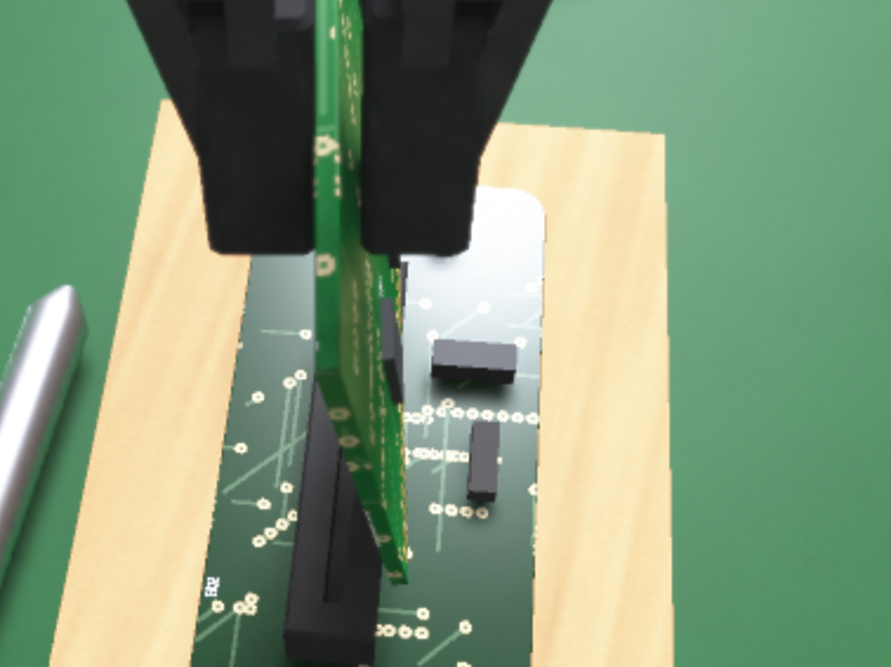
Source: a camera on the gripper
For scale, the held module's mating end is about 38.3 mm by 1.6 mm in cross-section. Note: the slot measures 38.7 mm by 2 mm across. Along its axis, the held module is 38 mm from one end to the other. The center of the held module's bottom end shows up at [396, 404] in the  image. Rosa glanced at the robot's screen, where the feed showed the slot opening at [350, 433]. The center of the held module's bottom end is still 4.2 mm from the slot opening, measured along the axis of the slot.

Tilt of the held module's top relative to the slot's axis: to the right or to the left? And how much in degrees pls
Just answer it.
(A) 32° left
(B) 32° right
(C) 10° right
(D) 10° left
D
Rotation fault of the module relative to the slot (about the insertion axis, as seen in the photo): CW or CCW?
CCW
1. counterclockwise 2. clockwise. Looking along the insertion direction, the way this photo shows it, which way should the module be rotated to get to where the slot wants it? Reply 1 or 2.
2
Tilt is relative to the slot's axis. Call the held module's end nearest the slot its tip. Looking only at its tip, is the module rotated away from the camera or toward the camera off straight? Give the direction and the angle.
Away from the camera, 6°
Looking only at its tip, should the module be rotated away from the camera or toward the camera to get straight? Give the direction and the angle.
Toward the camera, 6°
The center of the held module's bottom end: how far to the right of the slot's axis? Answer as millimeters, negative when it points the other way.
5
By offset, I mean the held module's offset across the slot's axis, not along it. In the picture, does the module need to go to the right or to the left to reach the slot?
It needs to go to the left.
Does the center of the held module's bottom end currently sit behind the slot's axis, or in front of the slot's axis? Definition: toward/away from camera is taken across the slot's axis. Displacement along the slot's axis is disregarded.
Behind
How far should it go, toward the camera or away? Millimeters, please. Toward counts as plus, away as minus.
+1 mm
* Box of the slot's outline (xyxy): [322, 281, 374, 604]
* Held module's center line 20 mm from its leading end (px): [367, 281]
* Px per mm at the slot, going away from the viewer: 8.3
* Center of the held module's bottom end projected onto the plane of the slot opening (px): [393, 428]
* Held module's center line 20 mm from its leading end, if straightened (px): [408, 261]
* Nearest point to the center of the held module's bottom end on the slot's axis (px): [350, 409]
